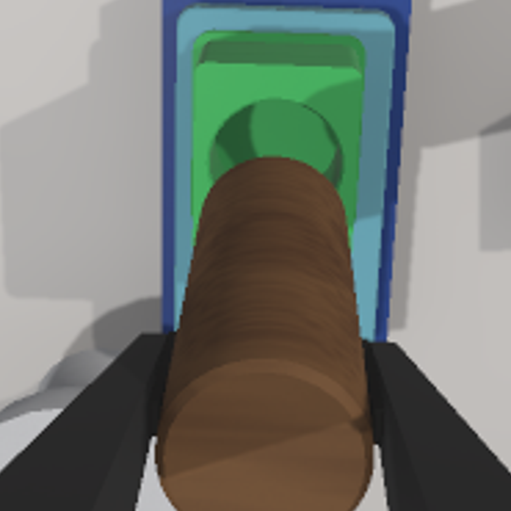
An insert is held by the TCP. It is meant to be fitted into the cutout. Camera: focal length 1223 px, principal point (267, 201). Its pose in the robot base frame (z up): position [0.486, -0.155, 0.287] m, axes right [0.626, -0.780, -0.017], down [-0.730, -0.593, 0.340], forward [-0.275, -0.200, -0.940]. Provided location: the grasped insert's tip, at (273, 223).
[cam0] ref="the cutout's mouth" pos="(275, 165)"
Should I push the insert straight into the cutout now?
Yes. It's lined up and straight, so push it straight in.
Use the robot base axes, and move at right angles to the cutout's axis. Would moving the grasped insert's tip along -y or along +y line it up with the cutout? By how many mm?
+y, 0.1 mm
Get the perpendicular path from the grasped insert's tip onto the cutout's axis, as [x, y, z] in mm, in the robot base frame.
[0.0, 0.1, 0.0]
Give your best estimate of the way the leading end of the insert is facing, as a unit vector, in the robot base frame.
[0.00, 0.00, -1.00]
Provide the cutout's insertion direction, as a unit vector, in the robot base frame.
[0.00, 0.00, -1.00]
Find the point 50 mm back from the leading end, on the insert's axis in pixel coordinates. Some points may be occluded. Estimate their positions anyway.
(268, 347)
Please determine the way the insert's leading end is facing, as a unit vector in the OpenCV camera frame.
[0.02, -0.34, 0.94]
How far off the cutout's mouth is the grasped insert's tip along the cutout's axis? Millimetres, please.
34.4 mm
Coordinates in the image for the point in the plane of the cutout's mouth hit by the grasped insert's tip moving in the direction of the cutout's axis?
(275, 165)
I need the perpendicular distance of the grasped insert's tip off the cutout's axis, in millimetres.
0.1 mm
